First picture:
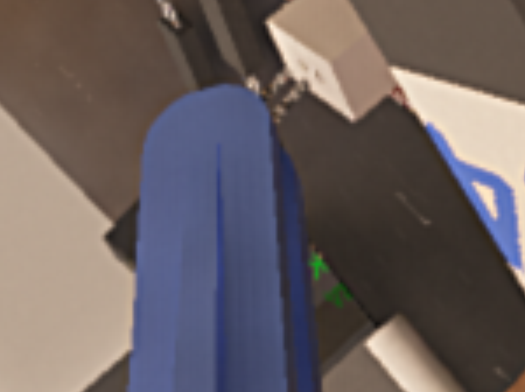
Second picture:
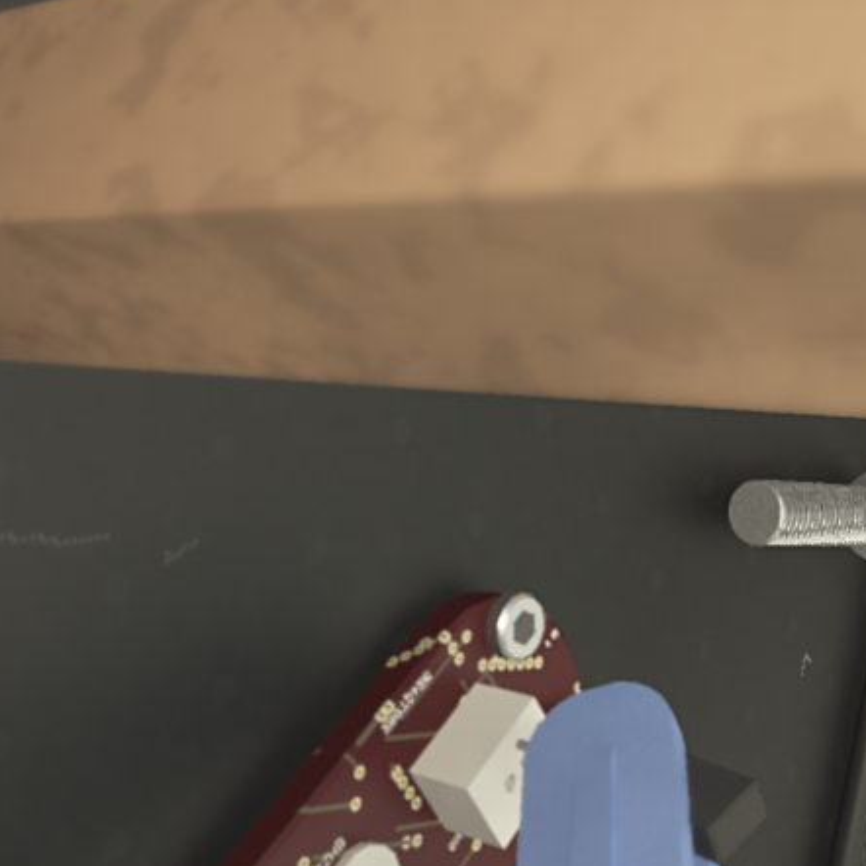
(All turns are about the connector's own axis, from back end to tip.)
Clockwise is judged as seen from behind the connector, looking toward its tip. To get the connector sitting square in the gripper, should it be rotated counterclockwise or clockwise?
Counterclockwise
